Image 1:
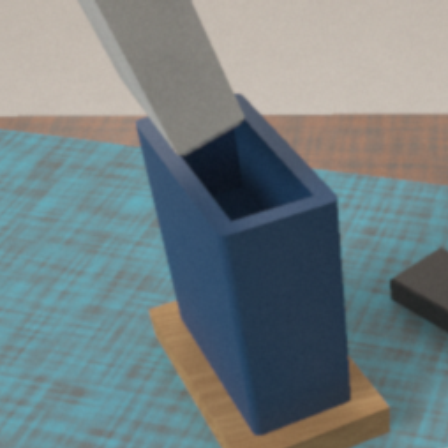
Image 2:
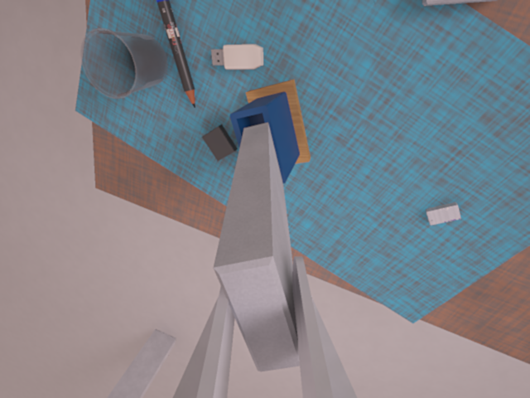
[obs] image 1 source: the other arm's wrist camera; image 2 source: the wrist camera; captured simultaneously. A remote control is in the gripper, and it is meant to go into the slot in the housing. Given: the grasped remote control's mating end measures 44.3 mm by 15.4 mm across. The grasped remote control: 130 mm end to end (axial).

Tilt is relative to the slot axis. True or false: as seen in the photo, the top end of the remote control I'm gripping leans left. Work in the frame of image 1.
True
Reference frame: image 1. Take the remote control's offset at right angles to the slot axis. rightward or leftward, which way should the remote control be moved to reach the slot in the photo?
rightward
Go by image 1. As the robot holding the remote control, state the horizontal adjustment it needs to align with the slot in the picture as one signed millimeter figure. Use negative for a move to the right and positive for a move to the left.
-8.6 mm
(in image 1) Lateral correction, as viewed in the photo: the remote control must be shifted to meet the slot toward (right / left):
Right
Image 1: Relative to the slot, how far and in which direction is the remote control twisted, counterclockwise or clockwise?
It's twisted 1.6° clockwise.
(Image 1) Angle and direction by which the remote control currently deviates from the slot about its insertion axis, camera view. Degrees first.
1.6° clockwise
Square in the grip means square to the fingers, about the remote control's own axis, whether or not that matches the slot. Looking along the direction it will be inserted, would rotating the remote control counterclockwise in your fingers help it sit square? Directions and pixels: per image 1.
No
